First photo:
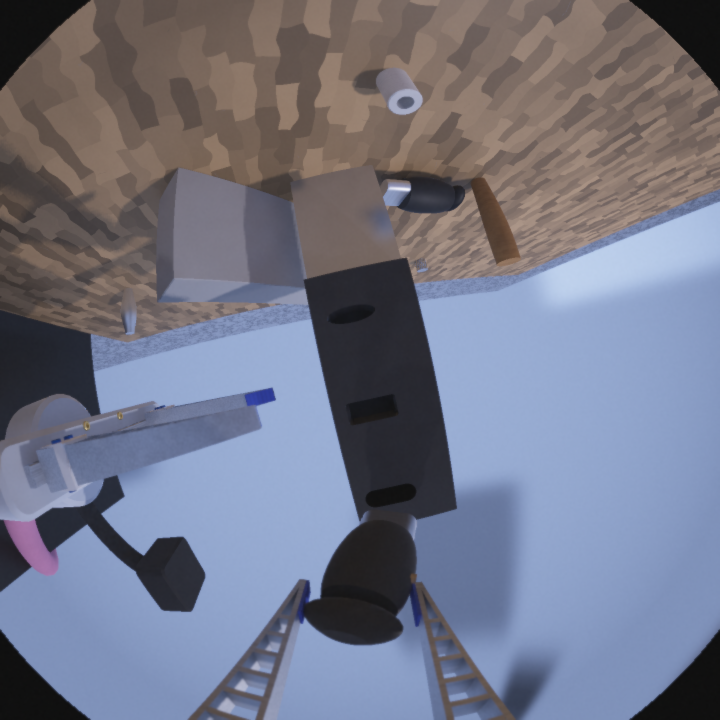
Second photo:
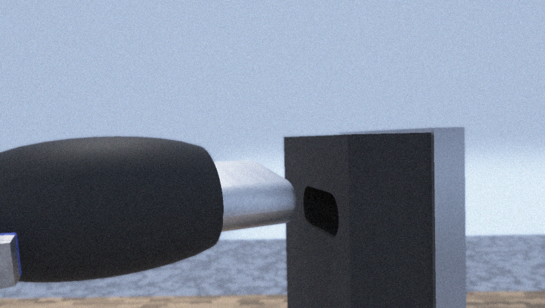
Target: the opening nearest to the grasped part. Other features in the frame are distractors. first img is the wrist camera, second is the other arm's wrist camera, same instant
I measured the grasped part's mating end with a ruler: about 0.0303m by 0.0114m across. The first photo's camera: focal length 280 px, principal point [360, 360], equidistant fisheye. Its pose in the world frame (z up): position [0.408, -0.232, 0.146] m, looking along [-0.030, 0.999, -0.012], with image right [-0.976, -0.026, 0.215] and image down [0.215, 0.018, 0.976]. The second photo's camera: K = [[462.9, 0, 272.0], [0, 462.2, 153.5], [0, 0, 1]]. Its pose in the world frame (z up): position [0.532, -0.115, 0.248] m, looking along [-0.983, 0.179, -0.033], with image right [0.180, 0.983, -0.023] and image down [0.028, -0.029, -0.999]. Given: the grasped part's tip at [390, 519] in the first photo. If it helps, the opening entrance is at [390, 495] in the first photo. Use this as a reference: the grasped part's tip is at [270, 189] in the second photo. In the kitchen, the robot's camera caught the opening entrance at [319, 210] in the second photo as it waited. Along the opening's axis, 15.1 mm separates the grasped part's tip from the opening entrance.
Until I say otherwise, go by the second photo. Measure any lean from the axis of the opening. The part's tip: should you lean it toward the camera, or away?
toward
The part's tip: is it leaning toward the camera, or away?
away
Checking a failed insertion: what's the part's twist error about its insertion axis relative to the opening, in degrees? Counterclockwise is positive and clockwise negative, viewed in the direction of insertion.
-13°
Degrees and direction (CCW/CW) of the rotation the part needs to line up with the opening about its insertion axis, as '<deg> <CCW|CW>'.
13 CCW
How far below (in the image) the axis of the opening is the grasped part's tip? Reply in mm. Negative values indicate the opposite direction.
-6.6
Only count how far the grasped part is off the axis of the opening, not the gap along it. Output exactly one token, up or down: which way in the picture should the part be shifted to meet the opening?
down
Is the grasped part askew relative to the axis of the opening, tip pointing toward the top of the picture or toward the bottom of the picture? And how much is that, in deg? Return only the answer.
3° up
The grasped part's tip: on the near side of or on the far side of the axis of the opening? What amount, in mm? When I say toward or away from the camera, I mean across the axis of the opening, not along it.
3.9 mm to the near side
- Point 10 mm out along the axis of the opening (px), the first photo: [392, 503]
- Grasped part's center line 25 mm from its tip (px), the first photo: [380, 546]
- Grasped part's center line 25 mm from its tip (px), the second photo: [181, 197]
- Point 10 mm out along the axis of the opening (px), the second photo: [285, 212]
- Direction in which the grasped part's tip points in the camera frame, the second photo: [0.88, -0.05, 0.47]
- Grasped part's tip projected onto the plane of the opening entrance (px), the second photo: [321, 186]
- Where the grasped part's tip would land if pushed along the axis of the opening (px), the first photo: [388, 506]
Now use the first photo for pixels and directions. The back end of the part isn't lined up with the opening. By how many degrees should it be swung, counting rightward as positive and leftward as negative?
+15°
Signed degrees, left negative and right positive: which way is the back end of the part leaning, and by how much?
-15°
